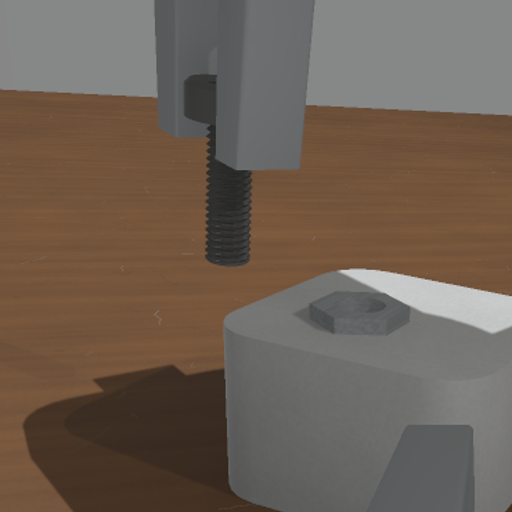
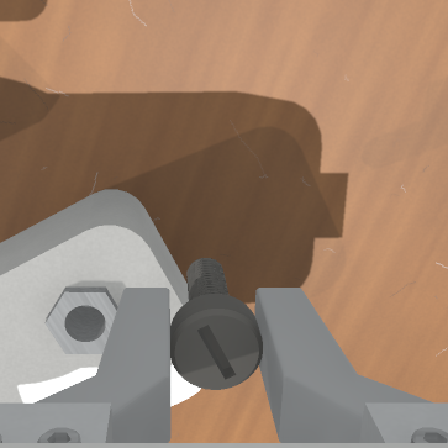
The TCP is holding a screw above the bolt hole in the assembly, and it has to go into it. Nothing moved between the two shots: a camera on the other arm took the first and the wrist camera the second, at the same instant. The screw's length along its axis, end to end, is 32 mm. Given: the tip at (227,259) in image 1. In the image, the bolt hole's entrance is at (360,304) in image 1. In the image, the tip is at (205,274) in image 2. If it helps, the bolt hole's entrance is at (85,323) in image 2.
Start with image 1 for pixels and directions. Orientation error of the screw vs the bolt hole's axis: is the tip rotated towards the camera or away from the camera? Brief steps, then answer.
If it were straight, the screw would be seen about 74° from end-on
It's seen about 72° from end-on
Its back end leans 74 - 72 = 2° towards the camera, so its tip points away from the camera
Answer: Away
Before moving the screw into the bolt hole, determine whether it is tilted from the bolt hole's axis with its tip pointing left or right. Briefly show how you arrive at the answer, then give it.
Tip at (227,259)
10 mm back along its center line: (228,206)
If it were straight, that would be at (225,205)
The difference has a component of 3.1 px right
At about 5.86 px/mm, that's 3.1 / 5.86 = 0.5 mm
Its back end leans asin(0.5 / 10) = 3° that way, so its tip points left
Answer: Left
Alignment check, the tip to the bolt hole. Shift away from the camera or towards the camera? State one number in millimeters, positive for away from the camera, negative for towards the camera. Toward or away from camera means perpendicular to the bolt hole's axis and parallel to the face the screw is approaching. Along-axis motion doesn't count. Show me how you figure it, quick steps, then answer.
Image 1: tip at (227,259), bolt hole at (360,304)
Image 2: tip at (205,274), bolt hole at (85,323)
Let g be the gap along the axis, d the offset away from image 1's camera, and s the offset to the right in image 1
s ≈ -23.0 mm
In image 1 it looks 7.4 mm out along the axis: 0.95 g + 0.31 d + 0.02 s = 7.4
In image 2 it looks 23.4 mm across the axis (right is positive): 0.94 d - 0.33 s = 23.4
Solving: g = 2.8 mm, d = 16.8 mm
Answer: -16.8
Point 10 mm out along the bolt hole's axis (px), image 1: (361,249)
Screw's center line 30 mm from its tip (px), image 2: (216,347)
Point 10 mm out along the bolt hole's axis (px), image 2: (82,346)
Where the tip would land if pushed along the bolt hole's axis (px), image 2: (203,269)
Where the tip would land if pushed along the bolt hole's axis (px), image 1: (228,274)
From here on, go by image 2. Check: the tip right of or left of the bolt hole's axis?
Right
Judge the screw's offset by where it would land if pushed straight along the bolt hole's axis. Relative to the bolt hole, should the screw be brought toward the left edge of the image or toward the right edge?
It should be brought toward the left edge.
